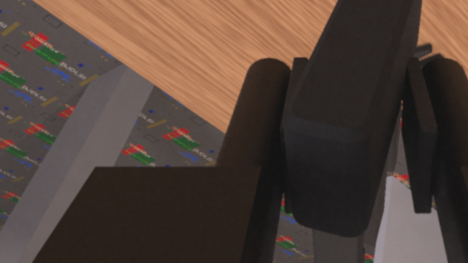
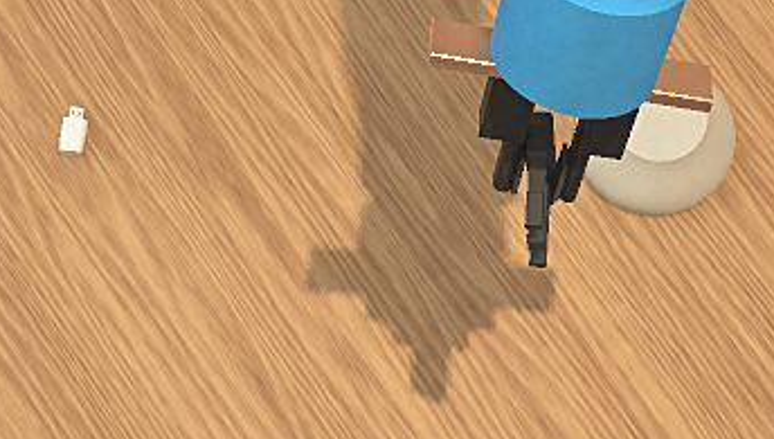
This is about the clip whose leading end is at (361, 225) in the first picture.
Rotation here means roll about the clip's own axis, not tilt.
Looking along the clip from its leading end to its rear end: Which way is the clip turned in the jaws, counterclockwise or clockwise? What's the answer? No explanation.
Counterclockwise
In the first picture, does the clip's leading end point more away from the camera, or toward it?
Away
